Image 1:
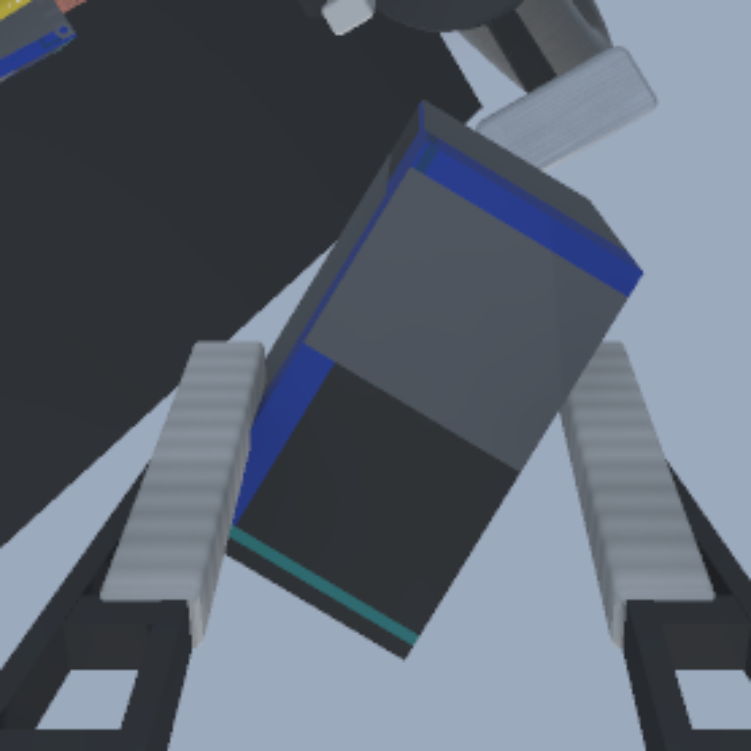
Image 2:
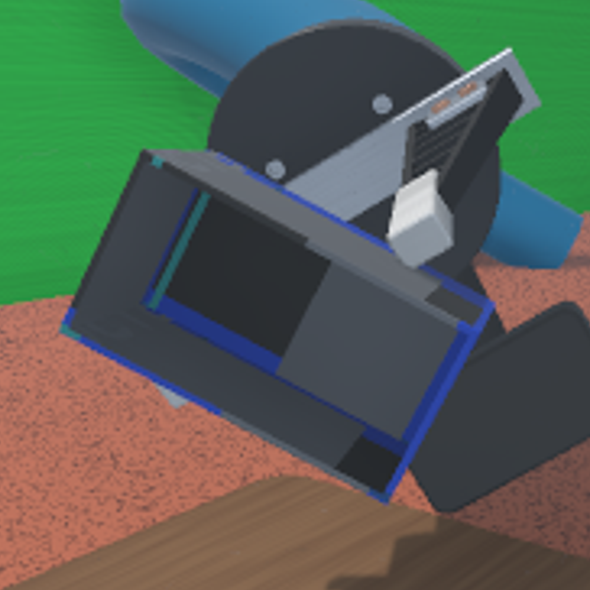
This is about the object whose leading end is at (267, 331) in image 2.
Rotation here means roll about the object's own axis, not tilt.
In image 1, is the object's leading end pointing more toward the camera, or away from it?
Away
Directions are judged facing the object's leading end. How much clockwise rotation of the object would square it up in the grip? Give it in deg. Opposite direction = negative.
31
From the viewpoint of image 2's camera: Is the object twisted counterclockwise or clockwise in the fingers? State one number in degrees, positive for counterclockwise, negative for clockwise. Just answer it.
31
